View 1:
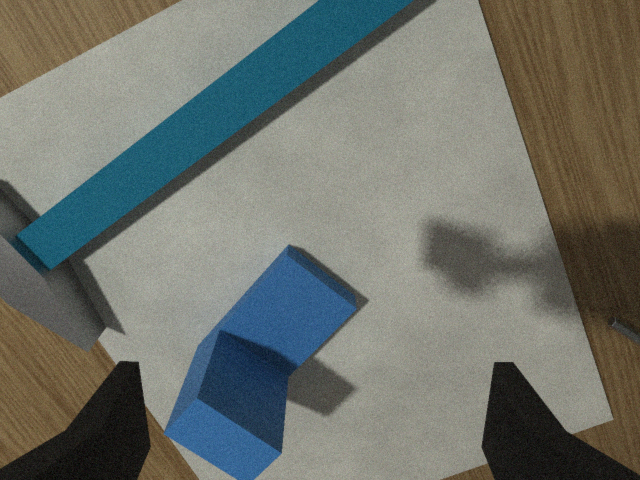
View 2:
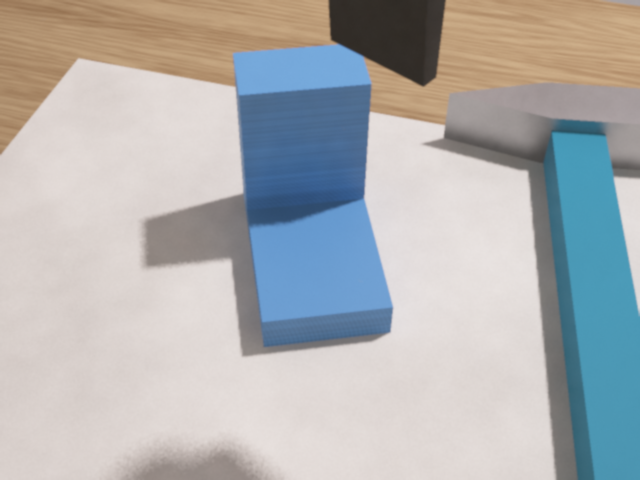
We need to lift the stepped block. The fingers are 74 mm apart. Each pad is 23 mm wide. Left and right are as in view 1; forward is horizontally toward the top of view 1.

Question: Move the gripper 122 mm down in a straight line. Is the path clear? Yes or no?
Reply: Yes
